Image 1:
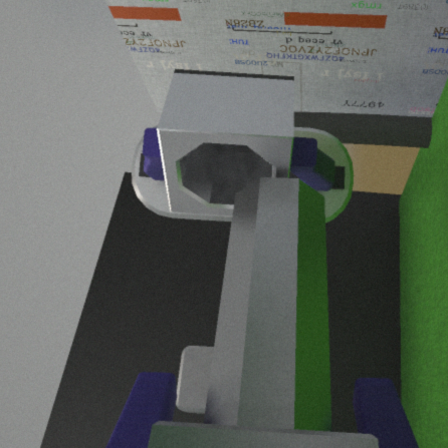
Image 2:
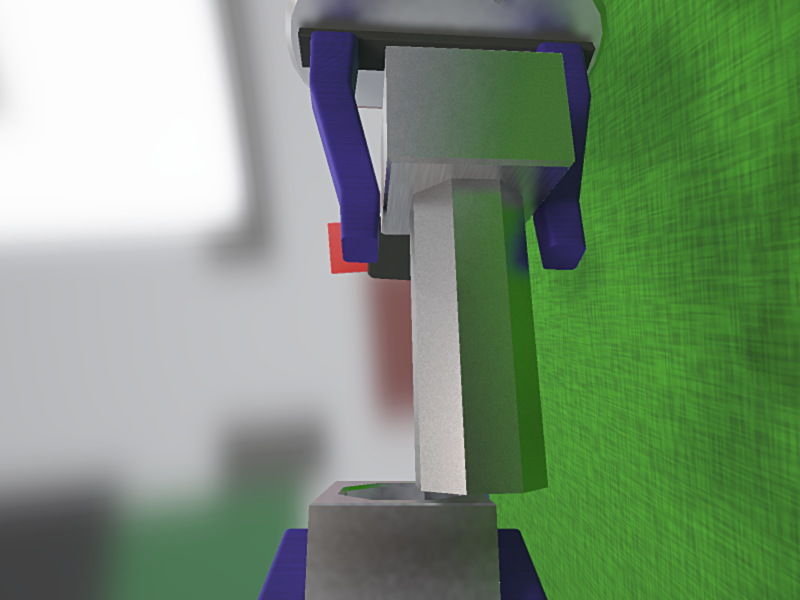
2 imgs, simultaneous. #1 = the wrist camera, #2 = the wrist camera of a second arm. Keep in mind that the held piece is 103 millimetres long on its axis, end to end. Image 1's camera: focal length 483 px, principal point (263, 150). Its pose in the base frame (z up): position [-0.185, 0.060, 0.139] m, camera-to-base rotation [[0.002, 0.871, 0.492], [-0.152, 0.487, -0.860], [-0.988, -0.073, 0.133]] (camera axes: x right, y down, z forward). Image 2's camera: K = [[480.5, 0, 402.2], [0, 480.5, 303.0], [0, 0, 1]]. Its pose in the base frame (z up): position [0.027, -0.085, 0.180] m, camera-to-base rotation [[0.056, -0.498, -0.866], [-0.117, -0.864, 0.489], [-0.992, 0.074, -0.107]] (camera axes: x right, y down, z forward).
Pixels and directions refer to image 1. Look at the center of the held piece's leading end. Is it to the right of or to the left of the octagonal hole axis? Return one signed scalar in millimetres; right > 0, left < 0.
18

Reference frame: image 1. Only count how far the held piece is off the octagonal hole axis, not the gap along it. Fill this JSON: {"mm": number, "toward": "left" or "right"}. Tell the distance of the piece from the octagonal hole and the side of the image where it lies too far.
{"mm": 18, "toward": "right"}

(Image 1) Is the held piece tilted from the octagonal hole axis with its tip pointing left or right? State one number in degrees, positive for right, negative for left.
1.0

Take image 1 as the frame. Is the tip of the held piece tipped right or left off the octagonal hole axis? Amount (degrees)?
right, 1.0 degrees

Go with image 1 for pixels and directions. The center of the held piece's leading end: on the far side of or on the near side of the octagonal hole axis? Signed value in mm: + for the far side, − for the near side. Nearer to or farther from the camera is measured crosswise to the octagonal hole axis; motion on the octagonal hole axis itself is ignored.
9

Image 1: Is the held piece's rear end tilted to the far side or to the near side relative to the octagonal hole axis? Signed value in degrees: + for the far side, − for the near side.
-0.6
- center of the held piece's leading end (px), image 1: (279, 206)
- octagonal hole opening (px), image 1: (226, 178)
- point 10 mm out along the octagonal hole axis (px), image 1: (222, 203)
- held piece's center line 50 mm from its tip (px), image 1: (271, 359)
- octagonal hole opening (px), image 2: (402, 490)
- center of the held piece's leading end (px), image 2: (479, 485)
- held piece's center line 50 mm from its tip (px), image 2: (468, 281)
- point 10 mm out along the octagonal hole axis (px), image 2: (402, 449)
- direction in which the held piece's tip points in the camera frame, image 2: [0.02, 0.97, -0.25]
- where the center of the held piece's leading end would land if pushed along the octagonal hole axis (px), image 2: (479, 496)
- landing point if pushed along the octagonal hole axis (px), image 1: (280, 201)

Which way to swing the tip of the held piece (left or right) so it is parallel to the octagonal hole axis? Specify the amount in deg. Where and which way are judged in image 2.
left, 1.1 degrees
